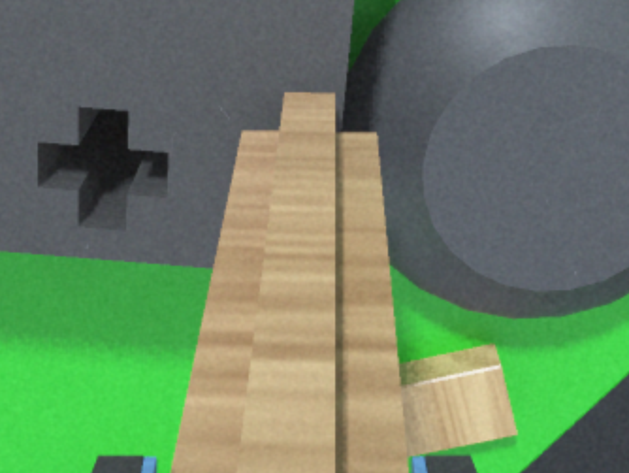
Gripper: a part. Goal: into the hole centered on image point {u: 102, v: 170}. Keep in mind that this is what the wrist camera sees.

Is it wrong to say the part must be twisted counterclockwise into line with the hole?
Yes
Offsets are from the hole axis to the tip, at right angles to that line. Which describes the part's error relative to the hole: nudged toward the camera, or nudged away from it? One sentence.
It's nudged toward the camera.
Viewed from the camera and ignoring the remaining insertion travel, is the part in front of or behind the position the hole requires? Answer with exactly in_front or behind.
in_front
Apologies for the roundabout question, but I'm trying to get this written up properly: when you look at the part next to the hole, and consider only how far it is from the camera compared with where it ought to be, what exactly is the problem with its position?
It's too close to the camera
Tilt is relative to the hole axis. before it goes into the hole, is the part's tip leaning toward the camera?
yes
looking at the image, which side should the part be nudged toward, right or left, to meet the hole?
left
